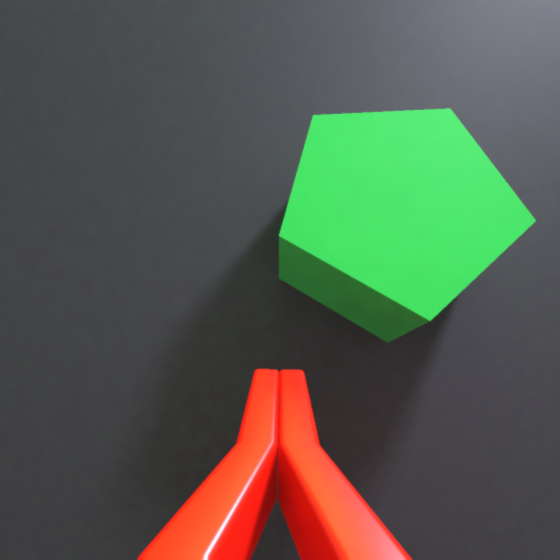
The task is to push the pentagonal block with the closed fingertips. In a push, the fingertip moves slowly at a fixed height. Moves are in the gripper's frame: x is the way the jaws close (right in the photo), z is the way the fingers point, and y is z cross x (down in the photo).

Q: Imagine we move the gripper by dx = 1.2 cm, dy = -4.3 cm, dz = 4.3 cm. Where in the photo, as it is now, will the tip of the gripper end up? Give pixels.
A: (317, 208)

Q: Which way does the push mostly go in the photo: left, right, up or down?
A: up

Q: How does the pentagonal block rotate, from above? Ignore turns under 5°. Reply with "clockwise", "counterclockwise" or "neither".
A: clockwise
